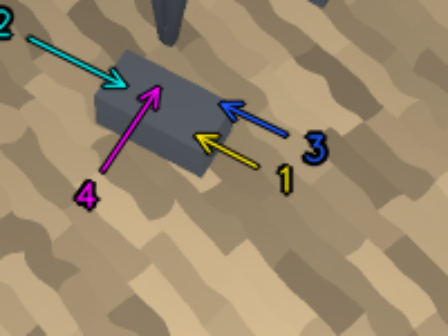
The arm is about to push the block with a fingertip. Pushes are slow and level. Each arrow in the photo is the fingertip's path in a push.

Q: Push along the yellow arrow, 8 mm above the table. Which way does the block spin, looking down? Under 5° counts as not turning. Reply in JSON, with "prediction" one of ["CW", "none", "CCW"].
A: {"prediction": "none"}
